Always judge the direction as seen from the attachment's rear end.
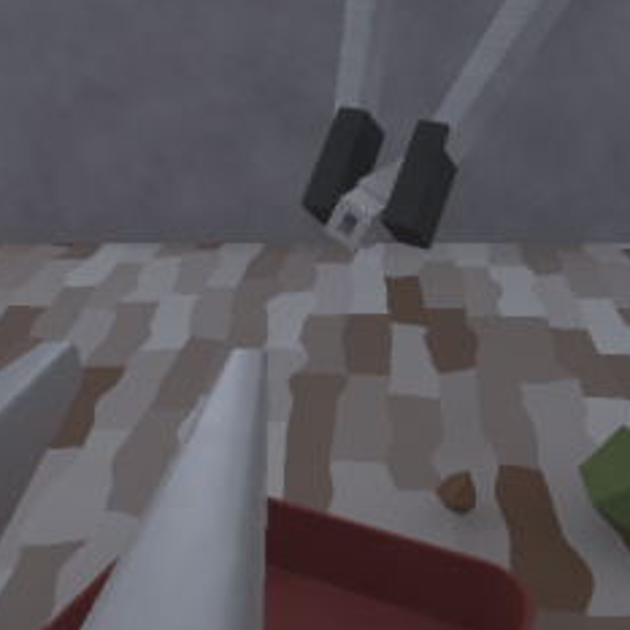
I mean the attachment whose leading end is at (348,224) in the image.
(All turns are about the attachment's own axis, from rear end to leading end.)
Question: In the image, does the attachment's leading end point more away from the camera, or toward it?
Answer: Toward
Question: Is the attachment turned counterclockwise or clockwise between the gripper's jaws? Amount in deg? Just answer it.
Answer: 24° counterclockwise
